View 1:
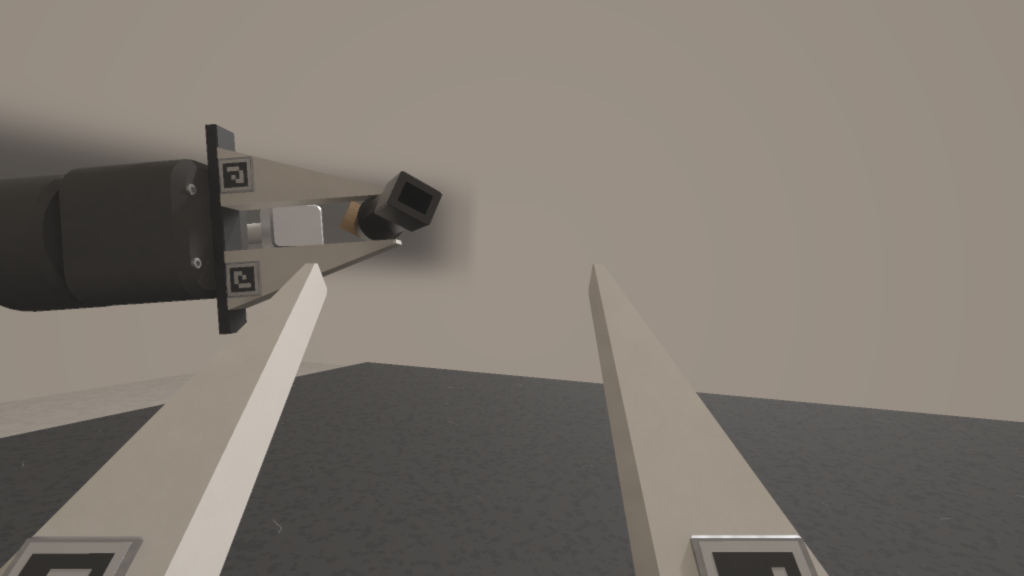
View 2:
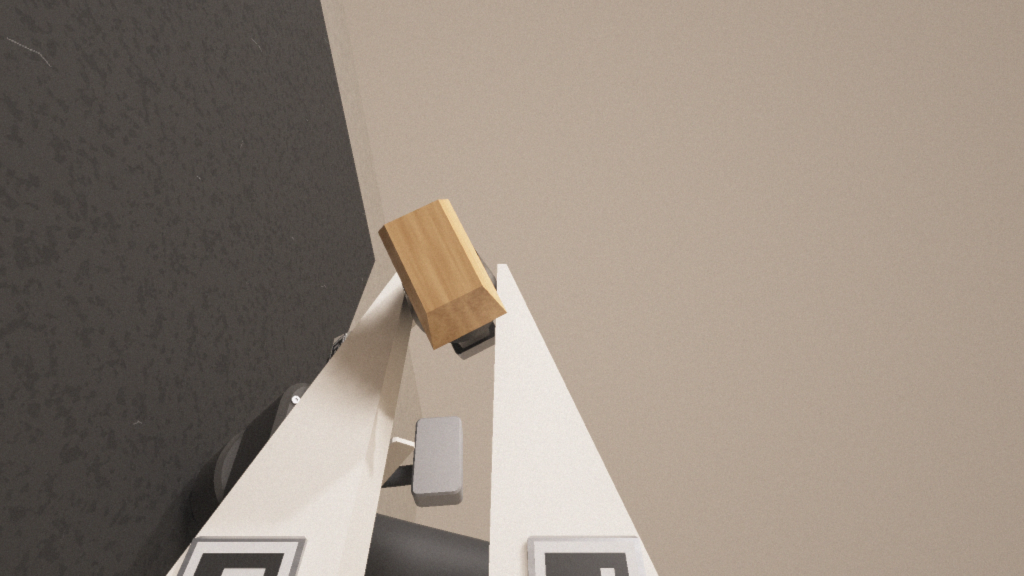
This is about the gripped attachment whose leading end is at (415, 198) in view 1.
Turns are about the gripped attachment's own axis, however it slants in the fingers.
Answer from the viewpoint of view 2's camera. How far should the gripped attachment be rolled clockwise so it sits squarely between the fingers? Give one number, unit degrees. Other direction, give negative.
27

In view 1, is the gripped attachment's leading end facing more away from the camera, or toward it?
Toward

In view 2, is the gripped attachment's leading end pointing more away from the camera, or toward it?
Away
